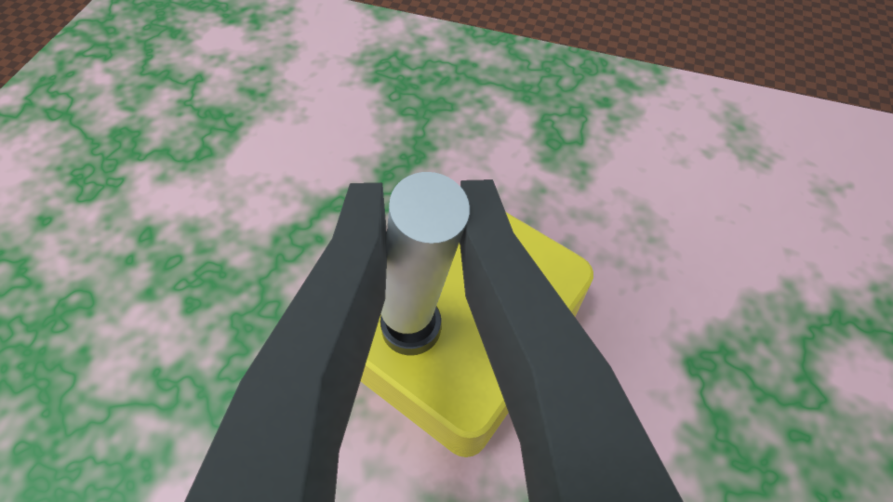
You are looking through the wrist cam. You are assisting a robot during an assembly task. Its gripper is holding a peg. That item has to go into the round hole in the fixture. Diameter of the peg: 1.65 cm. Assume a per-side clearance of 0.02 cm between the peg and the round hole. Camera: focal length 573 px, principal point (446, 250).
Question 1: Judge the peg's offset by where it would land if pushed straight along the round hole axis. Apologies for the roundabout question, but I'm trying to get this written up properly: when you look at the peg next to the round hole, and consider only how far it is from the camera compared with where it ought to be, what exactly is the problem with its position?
It's too close to the camera
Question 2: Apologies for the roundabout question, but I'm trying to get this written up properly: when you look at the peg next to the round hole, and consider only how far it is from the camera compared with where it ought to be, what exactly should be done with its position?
Move it farther from the camera
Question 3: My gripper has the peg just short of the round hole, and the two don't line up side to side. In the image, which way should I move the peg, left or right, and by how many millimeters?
Right, 0.7 mm
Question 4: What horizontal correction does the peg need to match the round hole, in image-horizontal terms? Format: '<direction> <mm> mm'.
right 0.7 mm
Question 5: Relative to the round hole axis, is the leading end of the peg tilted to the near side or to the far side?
far side
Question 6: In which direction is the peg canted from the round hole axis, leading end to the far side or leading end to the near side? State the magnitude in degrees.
8 deg to the far side
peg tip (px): (407, 307)
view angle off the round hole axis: 25 deg
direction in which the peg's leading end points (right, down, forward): [-0.13, 0.41, 0.90]
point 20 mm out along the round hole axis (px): (408, 291)
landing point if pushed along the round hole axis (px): (409, 328)
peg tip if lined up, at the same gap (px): (408, 297)
